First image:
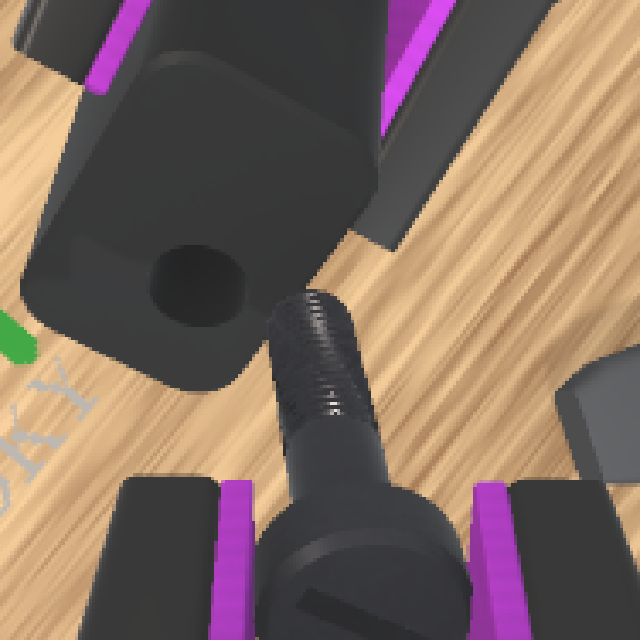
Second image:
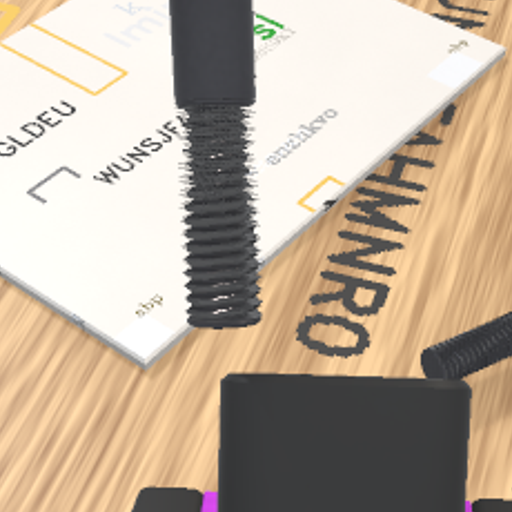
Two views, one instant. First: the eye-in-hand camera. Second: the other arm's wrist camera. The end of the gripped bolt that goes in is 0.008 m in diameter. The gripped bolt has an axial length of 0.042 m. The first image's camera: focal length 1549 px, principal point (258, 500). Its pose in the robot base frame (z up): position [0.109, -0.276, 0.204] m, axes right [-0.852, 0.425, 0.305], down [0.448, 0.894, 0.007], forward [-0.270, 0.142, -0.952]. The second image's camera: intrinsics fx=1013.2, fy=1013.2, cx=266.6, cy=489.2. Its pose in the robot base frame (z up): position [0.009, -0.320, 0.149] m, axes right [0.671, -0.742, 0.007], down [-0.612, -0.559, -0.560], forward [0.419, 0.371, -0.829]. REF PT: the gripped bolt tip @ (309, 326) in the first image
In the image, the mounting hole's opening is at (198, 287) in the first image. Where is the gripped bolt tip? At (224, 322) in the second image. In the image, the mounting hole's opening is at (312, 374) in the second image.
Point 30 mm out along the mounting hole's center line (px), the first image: (153, 516)
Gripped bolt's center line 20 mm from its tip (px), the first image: (332, 449)
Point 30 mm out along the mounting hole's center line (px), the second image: (323, 85)
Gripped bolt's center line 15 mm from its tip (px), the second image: (218, 168)
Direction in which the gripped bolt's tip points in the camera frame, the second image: [0.03, 0.94, 0.33]
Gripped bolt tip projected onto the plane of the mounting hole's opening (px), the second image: (223, 372)
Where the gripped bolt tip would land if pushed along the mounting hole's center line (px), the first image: (312, 292)

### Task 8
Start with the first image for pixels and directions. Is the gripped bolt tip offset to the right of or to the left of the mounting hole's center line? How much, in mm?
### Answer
10.5 mm right

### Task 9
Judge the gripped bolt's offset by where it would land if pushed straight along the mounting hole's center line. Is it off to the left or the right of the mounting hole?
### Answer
right

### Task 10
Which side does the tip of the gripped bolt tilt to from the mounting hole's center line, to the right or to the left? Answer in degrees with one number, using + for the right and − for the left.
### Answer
-7.6

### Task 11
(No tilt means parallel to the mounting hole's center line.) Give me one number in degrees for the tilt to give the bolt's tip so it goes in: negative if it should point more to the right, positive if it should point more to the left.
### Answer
-7.6°

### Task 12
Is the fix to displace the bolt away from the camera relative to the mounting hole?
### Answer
Yes

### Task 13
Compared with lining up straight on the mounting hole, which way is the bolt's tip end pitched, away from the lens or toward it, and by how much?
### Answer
Away from the lens, 10.5°

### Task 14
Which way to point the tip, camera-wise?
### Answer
Toward the camera.

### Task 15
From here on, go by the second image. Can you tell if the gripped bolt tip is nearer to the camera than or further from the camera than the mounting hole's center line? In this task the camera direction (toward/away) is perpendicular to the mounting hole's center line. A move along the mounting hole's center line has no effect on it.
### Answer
Nearer

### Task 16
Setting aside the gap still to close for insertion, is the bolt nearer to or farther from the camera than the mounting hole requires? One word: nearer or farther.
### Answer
nearer
